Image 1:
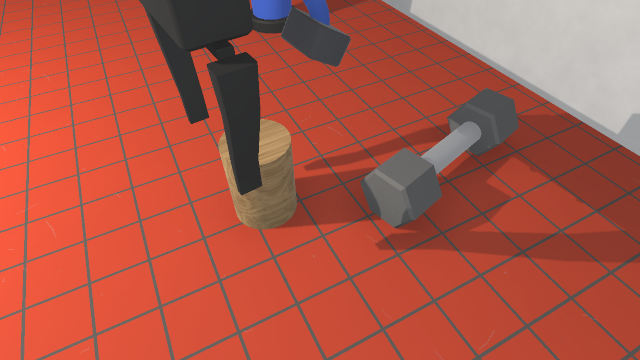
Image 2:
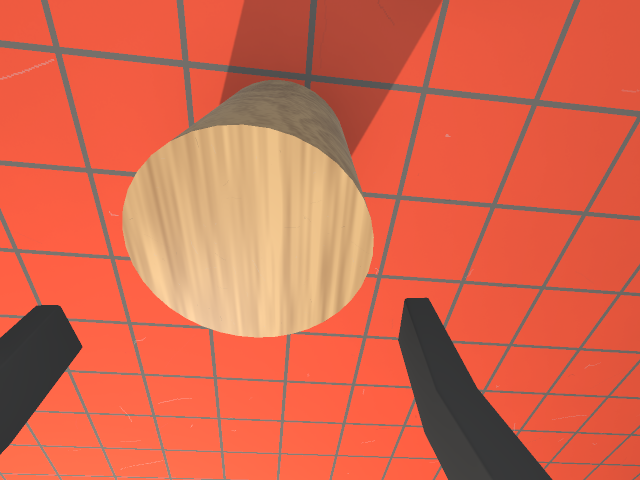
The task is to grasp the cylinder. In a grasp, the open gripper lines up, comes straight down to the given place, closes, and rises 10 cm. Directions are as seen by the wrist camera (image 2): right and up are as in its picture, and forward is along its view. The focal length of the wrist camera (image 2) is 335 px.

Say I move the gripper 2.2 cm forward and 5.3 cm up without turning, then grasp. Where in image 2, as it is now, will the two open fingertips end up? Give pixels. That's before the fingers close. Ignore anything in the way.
(118, 167) and (387, 163)

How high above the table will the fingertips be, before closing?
3.6 cm

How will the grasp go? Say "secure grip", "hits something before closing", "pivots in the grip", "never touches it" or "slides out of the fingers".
secure grip
